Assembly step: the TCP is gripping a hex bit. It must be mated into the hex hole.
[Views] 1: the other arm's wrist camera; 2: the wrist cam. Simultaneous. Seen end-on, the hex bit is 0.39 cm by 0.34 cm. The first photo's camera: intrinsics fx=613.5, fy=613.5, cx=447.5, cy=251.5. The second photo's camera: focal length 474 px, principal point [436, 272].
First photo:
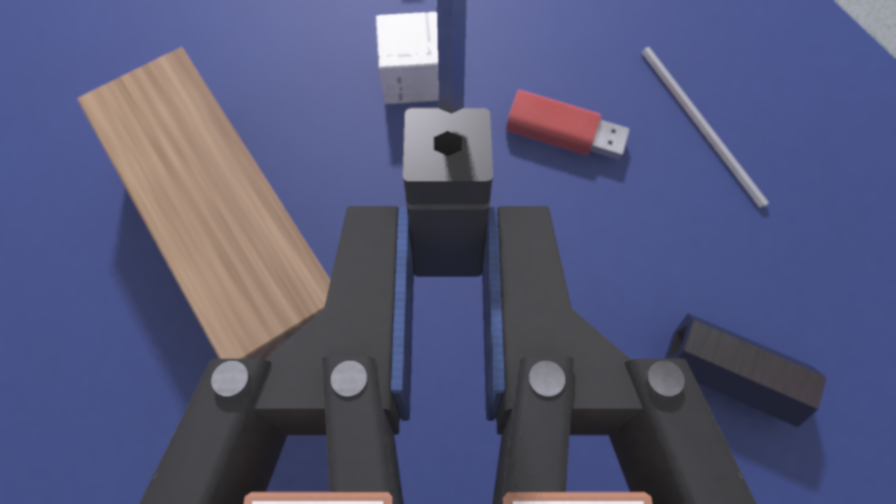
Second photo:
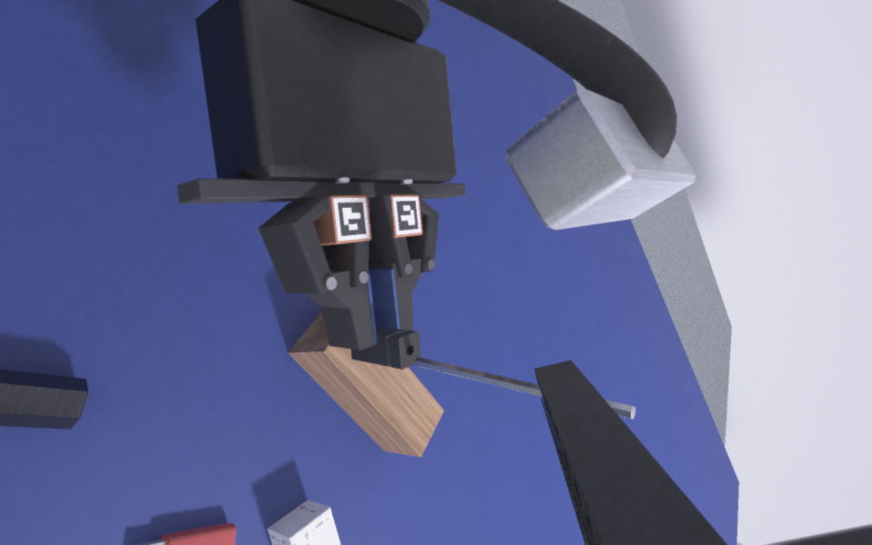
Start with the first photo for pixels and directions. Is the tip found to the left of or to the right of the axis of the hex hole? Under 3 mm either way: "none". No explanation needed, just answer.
none
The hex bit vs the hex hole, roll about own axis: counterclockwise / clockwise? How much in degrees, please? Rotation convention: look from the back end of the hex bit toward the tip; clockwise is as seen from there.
2° counterclockwise
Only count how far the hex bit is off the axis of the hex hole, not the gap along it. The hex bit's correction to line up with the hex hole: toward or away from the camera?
Toward
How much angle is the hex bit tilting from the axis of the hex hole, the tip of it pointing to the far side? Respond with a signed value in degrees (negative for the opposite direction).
-3
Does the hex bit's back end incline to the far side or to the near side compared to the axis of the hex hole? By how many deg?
3° to the far side
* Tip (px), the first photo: [451, 104]
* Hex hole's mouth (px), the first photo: [447, 143]
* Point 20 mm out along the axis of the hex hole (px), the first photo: [447, 25]
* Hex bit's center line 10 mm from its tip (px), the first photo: [451, 44]
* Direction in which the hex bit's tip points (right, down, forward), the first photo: [0.00, 0.52, 0.85]
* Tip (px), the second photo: [416, 361]
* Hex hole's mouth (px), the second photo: [410, 350]
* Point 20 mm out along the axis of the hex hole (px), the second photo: [451, 356]
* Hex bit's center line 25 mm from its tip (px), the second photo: [470, 374]
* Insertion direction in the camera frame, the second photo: [-0.78, -0.02, 0.63]
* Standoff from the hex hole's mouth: 3.4 mm
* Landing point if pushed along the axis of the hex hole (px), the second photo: [410, 360]
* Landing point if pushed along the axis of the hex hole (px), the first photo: [450, 121]
